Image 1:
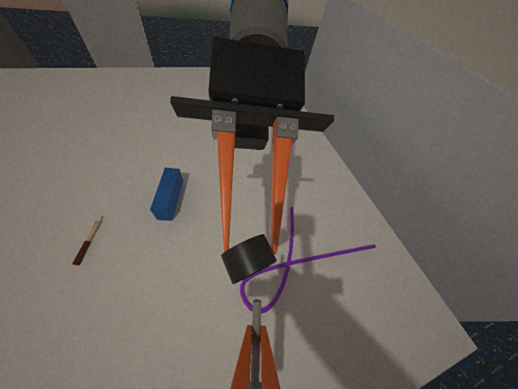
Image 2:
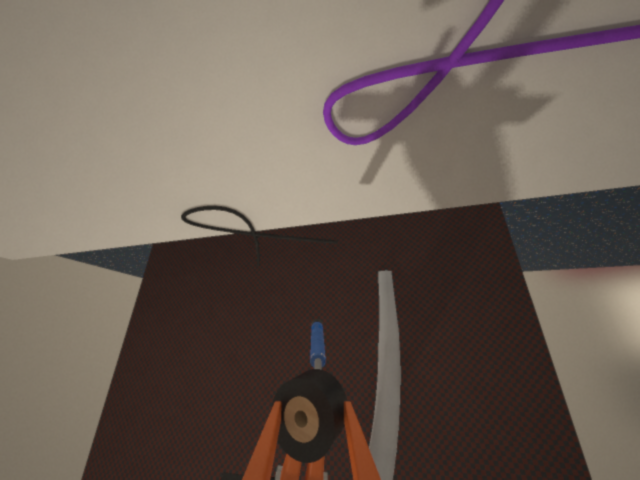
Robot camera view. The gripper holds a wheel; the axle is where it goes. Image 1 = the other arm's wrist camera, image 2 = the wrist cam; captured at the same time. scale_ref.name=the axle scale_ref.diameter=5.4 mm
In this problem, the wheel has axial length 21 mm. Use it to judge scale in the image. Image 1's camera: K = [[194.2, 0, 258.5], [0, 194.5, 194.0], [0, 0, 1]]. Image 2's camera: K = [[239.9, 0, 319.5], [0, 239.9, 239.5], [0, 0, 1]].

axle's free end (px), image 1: (257, 300)
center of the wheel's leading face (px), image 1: (255, 272)
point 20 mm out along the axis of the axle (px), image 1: (258, 267)
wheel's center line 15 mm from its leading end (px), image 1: (246, 252)
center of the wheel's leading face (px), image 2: (319, 402)
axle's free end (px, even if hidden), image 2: (319, 402)
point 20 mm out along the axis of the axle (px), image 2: (319, 428)
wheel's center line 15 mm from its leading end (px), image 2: (306, 414)
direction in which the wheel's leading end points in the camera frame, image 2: [0.42, 0.23, 0.88]
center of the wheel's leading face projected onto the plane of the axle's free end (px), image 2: (318, 386)
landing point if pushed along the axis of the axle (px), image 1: (254, 295)
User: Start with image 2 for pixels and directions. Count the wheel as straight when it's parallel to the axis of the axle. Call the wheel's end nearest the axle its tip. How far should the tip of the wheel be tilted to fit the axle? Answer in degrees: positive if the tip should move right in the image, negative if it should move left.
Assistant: -25°
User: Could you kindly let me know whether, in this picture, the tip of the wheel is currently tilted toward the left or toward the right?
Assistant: The tip is tilted toward the right.
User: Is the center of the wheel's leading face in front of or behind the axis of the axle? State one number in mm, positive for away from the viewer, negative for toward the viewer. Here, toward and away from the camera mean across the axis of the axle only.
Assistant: -10
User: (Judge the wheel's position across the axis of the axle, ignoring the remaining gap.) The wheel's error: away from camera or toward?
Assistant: Toward the camera.
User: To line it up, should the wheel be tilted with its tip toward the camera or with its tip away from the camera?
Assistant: Tilt it 16° with its tip toward the camera.
